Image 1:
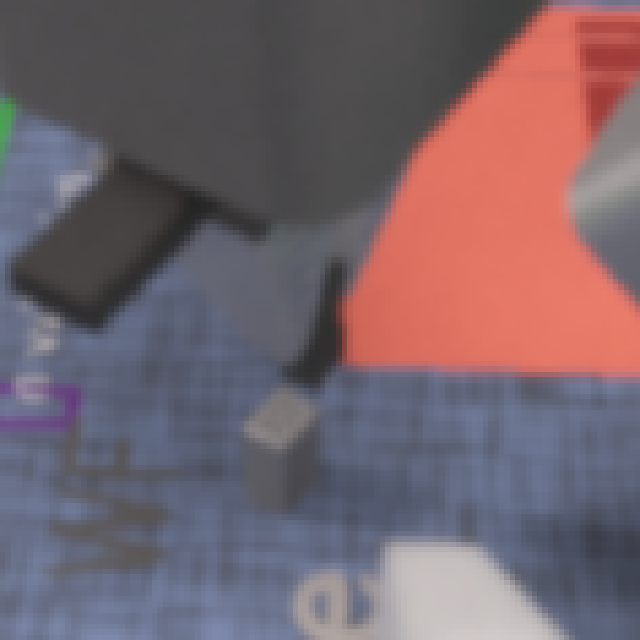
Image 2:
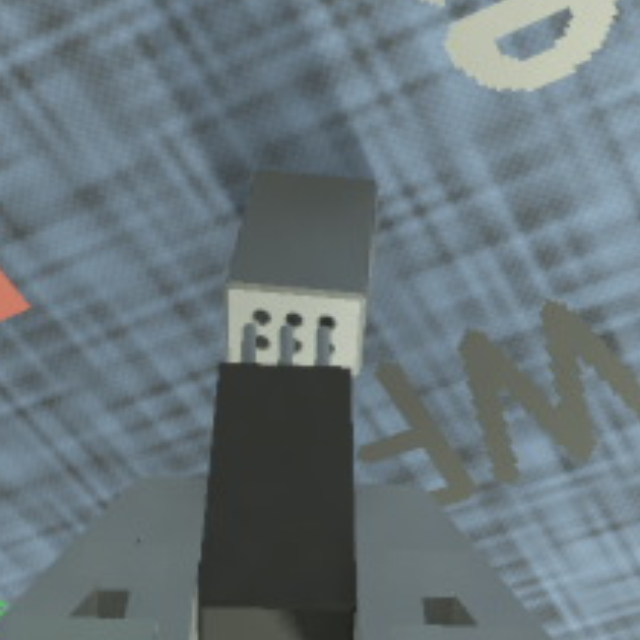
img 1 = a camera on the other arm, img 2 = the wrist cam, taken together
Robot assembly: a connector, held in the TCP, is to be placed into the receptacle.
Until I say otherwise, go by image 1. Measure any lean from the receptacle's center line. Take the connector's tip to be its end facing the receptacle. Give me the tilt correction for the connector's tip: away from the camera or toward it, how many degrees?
Toward the camera, 5°
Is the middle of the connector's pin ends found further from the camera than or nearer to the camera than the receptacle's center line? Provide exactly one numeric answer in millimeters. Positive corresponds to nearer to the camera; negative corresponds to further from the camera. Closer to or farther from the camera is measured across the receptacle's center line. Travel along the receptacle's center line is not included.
+3.7
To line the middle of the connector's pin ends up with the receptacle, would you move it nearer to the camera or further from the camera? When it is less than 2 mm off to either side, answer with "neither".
further
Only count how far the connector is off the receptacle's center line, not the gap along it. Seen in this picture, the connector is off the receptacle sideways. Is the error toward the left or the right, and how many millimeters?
Toward the right, 5.0 mm
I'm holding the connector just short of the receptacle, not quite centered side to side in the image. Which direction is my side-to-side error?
Rightward.
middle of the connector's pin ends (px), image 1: [315, 392]
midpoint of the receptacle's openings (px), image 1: [282, 416]
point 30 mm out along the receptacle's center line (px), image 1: [282, 270]
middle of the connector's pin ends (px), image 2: [286, 344]
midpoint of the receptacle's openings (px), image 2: [293, 333]
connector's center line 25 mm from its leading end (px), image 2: [276, 622]
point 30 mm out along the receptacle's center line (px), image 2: [238, 634]
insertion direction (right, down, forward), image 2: [0.05, -0.65, 0.76]
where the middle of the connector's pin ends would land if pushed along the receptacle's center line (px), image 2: [300, 269]
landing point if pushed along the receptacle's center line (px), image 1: [314, 434]
